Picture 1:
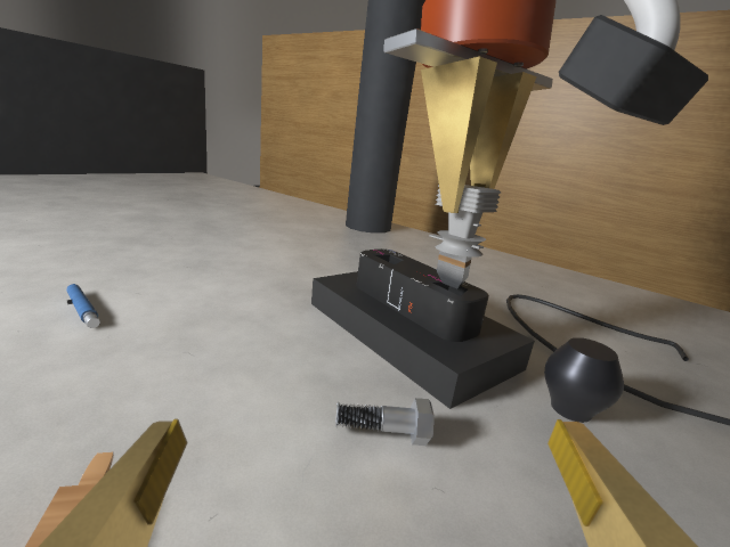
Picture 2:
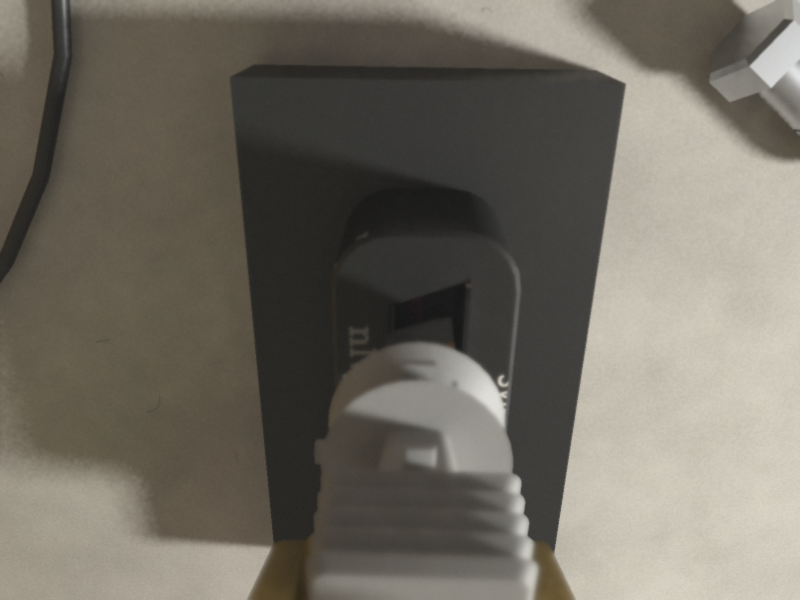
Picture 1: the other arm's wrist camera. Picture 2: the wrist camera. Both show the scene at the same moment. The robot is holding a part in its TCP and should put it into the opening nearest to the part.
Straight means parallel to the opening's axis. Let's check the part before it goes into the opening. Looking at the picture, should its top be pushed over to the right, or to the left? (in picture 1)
Right
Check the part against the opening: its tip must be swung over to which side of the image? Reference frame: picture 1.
Left
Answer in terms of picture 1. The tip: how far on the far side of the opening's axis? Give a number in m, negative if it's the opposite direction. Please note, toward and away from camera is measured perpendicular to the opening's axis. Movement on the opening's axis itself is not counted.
0.0022
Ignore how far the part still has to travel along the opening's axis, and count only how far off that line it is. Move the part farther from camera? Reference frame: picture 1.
No
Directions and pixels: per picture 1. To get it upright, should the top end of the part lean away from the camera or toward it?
toward
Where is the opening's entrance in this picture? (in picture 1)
[451, 286]
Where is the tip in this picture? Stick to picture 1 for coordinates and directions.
[453, 285]
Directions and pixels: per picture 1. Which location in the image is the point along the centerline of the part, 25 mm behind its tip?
[459, 247]
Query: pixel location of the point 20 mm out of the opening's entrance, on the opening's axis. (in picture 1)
[458, 257]
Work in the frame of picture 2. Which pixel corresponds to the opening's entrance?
[427, 341]
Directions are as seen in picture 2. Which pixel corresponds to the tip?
[416, 346]
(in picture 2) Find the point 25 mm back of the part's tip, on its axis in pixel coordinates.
[416, 434]
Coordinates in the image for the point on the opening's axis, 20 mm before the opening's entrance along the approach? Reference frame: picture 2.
[430, 402]
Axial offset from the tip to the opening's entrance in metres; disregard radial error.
0.0005 m
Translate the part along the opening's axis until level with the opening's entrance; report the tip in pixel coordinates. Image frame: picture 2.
[416, 345]
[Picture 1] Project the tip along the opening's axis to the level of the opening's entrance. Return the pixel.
[452, 285]
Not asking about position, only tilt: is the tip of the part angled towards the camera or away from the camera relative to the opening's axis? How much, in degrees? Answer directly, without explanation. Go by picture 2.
3° towards
